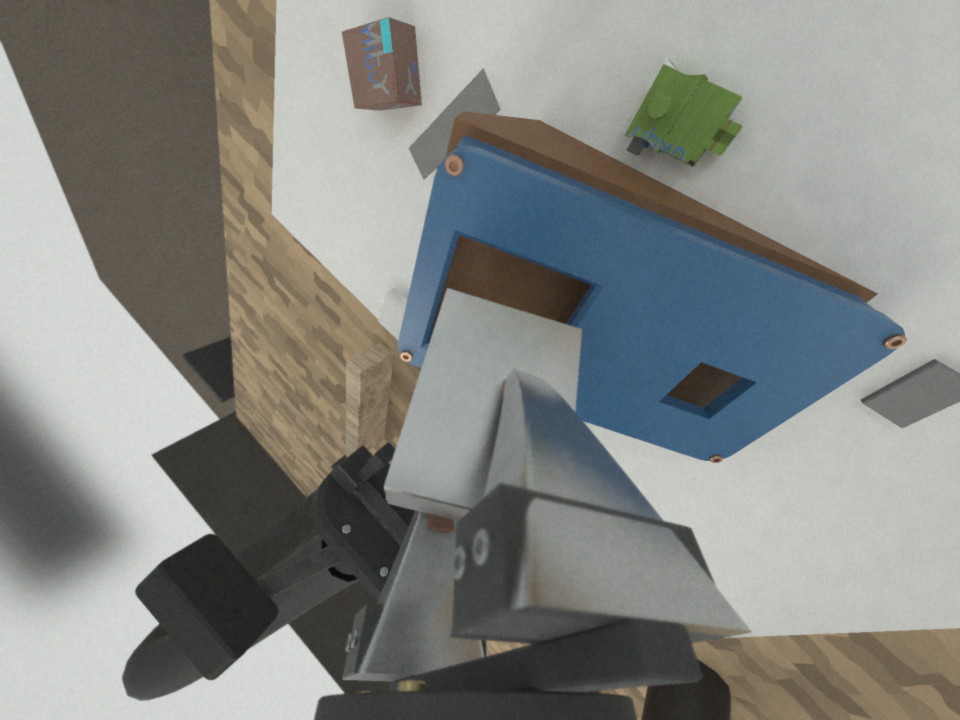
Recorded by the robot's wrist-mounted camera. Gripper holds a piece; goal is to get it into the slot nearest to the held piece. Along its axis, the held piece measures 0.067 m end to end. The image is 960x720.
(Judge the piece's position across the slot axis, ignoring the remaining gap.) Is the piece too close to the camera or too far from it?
Too far
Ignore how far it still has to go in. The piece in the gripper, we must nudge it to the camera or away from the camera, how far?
To the camera, 4 mm.
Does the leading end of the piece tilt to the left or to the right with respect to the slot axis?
right
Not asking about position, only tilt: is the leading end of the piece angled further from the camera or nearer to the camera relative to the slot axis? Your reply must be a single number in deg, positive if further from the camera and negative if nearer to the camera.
-19.7
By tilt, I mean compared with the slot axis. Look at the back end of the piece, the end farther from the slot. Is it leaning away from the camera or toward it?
Away
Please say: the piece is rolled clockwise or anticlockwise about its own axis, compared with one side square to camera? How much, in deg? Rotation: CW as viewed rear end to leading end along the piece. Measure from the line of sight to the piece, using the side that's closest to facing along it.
8.8 degrees clockwise
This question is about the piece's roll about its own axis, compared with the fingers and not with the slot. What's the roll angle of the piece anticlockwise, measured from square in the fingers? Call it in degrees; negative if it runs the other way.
+11.0
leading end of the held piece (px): [497, 342]
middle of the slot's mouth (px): [502, 320]
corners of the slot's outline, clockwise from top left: [458, 236], [596, 288], [535, 383], [425, 346]
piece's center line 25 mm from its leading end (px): [485, 397]
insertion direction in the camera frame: [0.14, -0.66, 0.74]
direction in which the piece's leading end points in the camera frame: [0.21, -0.86, 0.46]
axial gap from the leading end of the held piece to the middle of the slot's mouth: 10 mm
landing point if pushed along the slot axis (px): [499, 327]
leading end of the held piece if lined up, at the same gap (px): [500, 335]
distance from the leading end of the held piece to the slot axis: 4 mm
